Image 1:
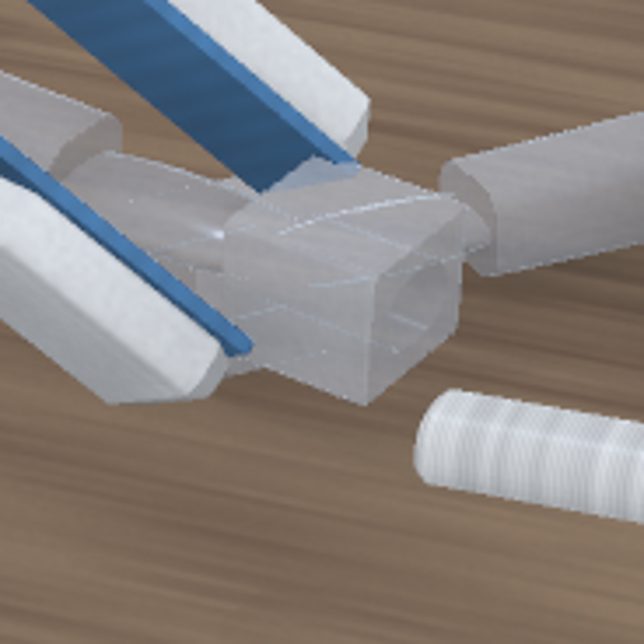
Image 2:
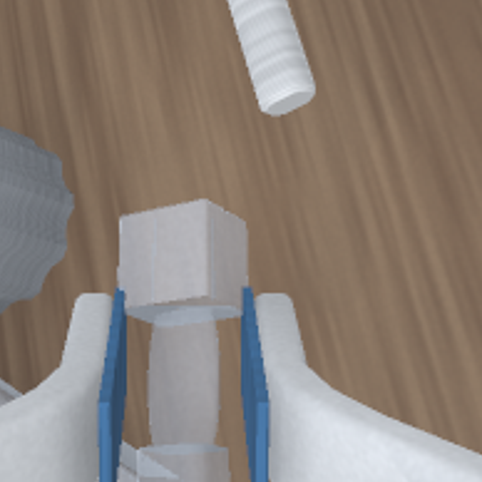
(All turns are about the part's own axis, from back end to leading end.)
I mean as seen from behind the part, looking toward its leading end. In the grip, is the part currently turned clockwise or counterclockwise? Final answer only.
counterclockwise
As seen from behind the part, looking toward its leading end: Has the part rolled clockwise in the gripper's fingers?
no
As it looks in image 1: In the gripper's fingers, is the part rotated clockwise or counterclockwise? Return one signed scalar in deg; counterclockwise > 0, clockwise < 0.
-31.7
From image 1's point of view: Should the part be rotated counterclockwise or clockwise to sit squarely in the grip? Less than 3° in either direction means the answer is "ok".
counterclockwise
